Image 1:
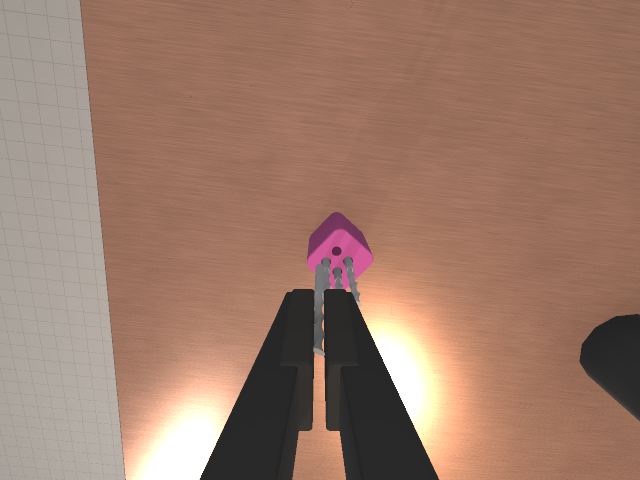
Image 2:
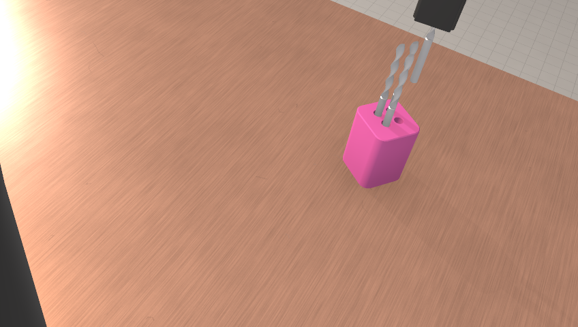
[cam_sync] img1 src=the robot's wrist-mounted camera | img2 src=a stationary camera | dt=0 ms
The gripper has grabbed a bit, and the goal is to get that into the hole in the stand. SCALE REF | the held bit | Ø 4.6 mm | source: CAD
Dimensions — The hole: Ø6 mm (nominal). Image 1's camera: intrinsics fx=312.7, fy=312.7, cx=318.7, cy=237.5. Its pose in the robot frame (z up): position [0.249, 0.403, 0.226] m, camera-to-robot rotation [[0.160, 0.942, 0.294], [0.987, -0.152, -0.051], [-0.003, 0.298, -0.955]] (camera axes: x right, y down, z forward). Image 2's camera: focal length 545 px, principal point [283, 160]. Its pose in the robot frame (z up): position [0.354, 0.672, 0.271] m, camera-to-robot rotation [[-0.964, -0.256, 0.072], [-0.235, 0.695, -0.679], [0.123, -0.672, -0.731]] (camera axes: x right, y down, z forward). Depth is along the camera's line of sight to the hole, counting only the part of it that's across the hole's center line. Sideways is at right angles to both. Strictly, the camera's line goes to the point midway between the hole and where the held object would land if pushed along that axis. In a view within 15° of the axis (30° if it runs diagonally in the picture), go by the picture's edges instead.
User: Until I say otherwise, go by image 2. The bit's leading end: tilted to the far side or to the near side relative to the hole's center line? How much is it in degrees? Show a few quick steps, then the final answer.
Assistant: Leading end at [413, 81]
30 mm back along its center line: [428, 40]
If it were straight, that would be at [428, 40]
The difference has a component of 0.1 px to the far side
At about 0.95 px/mm, that's 0.1 / 0.95 = 0.1 mm
Its rear end leans asin(0.1 / 30) = 0° that way
Final answer: 0 deg
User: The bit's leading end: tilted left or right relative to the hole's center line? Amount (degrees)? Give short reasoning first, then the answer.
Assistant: Leading end at [413, 81]
30 mm back along its center line: [428, 40]
If it were straight, that would be at [428, 40]
The difference has a component of 0.3 px left
At about 1.77 px/mm, that's 0.3 / 1.77 = 0.2 mm
Its rear end leans asin(0.2 / 30) = 0° that way
Final answer: 0 deg
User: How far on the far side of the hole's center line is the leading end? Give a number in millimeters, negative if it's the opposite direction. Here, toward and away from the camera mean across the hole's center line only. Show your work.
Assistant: Image 2: leading end at [413, 81], hole at [398, 120]
Image 1: leading end at [319, 267], hole at [336, 251]
Let g be the gap along the axis, d the offset away from image 2's camera, and s the offset to the right in image 2
s ≈ -0.4 mm
In image 2 it looks 25.3 mm out along the axis: 0.77 g + 0.64 d = 25.3
In image 1 it looks -10.3 mm across the axis (right is positive): -0.99 d + 0.14 s = -10.3
Solving: g = 24.3 mm, d = 10.3 mm
Final answer: +10.3
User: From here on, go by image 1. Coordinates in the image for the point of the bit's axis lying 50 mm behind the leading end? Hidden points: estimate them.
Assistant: [319, 318]
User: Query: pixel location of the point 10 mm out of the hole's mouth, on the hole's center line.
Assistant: [337, 257]
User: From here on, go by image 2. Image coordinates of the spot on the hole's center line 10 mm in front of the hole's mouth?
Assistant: [403, 108]
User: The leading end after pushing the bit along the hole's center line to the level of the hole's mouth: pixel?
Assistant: [402, 110]
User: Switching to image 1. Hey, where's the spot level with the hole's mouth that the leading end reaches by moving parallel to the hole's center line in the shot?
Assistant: [319, 252]
